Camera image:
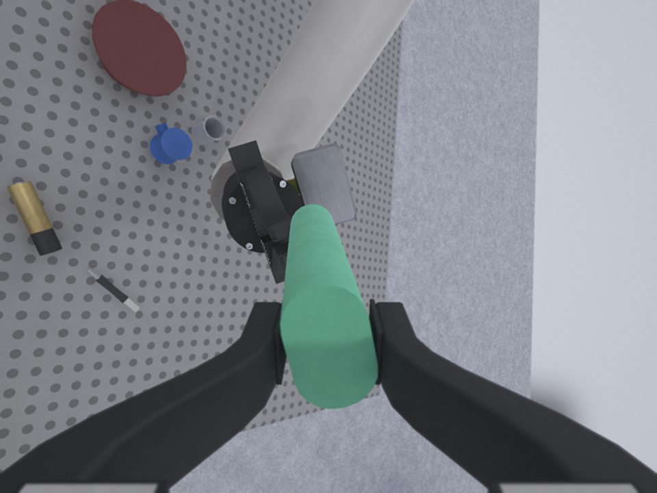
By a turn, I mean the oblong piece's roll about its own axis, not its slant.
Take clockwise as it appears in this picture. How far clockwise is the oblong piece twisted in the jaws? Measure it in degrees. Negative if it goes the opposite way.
-11

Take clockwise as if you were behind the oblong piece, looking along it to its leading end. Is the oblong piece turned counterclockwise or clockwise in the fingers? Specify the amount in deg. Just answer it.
counterclockwise, 11°

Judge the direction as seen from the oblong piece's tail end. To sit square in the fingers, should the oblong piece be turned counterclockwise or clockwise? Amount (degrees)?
clockwise, 11°
